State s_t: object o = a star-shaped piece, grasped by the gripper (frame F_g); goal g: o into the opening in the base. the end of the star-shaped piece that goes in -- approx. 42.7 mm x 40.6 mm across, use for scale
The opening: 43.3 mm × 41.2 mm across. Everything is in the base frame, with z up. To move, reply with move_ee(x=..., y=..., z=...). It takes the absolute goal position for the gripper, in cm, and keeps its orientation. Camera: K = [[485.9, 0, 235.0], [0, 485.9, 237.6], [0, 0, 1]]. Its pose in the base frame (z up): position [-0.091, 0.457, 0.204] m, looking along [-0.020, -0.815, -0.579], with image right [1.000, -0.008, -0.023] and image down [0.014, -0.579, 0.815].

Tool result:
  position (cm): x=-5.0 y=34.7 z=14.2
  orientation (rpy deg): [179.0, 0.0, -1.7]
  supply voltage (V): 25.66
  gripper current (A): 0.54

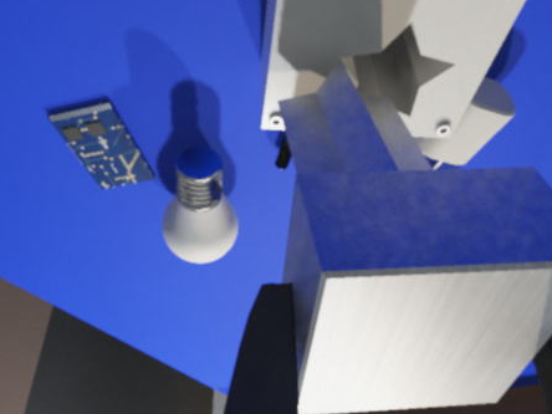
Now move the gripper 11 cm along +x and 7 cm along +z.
move_ee(x=6.0, y=34.7, z=21.2)

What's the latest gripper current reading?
0.54 A
